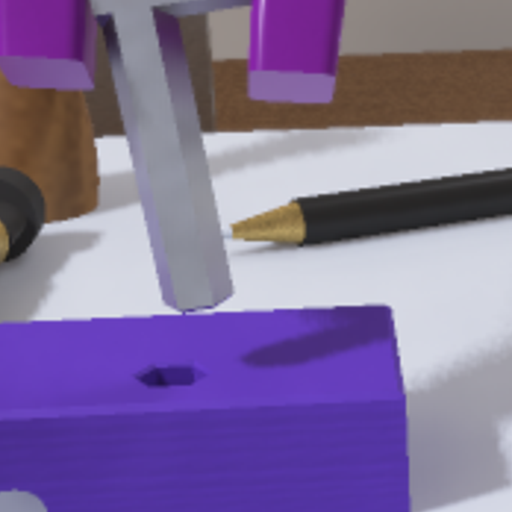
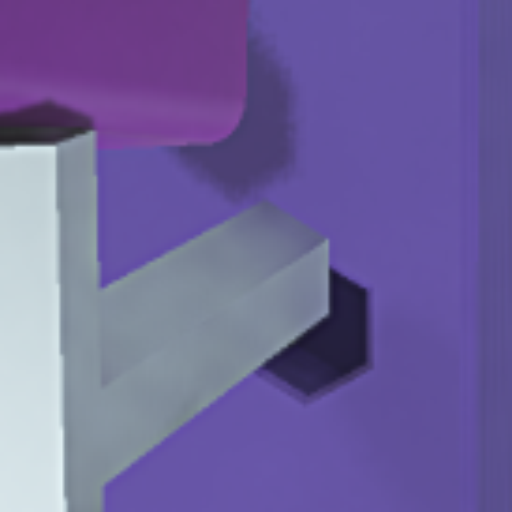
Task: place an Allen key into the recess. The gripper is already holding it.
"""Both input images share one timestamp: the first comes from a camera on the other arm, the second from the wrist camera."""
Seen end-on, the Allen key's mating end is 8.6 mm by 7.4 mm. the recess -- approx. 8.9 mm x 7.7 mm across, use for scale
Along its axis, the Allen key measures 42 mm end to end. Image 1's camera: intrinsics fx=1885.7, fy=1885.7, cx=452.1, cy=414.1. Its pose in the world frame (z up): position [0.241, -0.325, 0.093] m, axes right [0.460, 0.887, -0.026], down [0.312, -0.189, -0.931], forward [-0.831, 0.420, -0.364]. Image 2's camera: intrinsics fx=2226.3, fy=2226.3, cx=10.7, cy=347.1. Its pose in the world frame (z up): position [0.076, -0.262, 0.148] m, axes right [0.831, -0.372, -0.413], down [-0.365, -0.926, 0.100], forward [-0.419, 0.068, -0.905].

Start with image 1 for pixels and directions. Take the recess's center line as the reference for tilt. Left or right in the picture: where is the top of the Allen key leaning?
Left

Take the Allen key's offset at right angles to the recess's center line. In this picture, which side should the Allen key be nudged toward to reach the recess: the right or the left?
It should be nudged toward the left.

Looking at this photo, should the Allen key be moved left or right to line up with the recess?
It should be moved left.
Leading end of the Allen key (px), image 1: [199, 302]
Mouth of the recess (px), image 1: [172, 373]
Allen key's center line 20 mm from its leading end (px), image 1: [164, 139]
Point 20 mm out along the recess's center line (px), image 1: [158, 213]
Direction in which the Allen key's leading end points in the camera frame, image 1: [0.15, 0.92, 0.37]
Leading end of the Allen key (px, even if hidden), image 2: [268, 271]
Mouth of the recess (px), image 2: [305, 325]
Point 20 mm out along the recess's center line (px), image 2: [195, 359]
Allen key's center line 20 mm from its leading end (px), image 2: [147, 349]
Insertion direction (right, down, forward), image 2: [0.41, -0.10, 0.91]
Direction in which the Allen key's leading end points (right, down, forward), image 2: [0.40, -0.22, 0.89]
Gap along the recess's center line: 9 mm
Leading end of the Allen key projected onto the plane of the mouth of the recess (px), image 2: [314, 261]
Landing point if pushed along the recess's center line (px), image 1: [205, 373]
